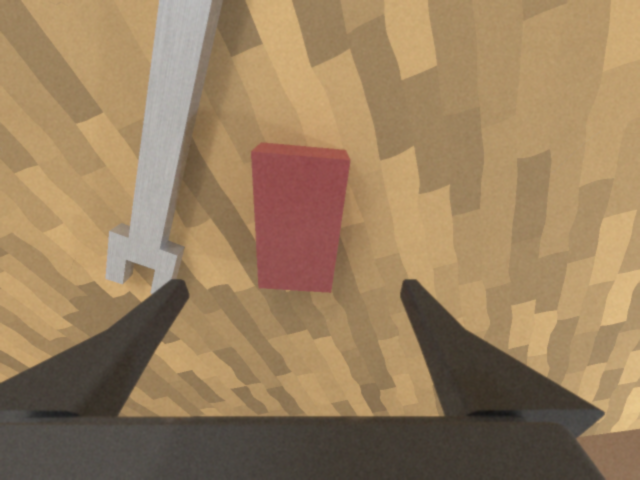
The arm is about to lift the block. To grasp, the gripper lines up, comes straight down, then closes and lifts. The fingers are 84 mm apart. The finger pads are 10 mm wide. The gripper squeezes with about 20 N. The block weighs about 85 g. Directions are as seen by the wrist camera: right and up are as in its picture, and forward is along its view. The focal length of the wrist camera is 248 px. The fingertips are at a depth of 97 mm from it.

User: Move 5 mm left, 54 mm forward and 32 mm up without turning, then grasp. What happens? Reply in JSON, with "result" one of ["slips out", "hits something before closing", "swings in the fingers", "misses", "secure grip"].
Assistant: {"result": "secure grip"}

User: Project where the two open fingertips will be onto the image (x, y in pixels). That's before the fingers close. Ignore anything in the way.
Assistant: (226, 218) and (363, 218)

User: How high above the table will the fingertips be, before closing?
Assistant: 7 mm

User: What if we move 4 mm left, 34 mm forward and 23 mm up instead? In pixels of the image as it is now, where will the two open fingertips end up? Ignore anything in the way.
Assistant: (213, 231) and (372, 231)

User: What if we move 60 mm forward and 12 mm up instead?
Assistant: (238, 251) and (370, 251)
